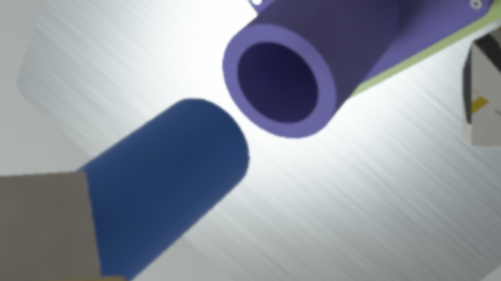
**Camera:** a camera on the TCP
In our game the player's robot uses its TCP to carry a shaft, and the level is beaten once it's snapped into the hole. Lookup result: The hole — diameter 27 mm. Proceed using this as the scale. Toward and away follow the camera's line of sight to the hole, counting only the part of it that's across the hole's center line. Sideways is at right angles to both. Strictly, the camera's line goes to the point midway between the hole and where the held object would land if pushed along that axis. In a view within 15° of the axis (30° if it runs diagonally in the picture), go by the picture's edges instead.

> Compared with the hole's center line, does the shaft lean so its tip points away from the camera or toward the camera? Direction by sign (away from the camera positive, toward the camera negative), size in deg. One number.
5

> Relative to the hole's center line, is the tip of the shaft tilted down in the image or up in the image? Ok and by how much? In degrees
down, 4°

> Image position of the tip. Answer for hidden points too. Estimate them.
[208, 142]

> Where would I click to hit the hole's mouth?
[276, 83]

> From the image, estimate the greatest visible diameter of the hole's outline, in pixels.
92 px

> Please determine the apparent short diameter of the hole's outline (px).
70 px

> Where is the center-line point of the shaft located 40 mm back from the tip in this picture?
[114, 216]

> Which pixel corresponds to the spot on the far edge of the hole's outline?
[252, 107]

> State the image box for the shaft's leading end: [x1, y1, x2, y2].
[172, 101, 247, 181]

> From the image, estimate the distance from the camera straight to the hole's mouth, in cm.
23.2 cm

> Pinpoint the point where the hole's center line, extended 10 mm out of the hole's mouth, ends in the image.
[260, 99]

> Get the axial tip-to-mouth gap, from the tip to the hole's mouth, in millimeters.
37 mm

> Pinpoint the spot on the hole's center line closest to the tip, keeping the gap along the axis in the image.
[211, 149]

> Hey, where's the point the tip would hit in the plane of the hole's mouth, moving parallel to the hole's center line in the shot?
[274, 76]

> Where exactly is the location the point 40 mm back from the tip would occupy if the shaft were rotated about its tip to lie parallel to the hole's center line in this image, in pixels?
[115, 231]
